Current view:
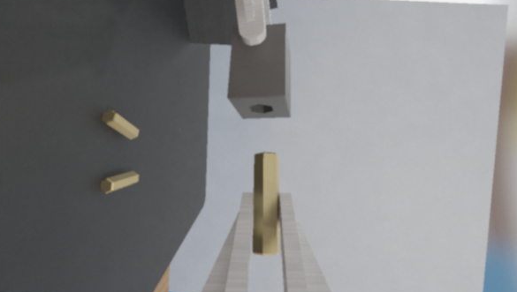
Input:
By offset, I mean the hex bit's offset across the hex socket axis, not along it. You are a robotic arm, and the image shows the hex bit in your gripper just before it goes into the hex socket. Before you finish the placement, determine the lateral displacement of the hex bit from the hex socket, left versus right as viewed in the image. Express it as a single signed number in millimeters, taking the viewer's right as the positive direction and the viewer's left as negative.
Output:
+2.5 mm
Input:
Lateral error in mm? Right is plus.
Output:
2.5 mm
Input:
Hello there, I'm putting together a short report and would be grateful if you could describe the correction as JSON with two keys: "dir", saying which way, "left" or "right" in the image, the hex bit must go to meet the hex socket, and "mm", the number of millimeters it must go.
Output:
{"dir": "left", "mm": 2.5}
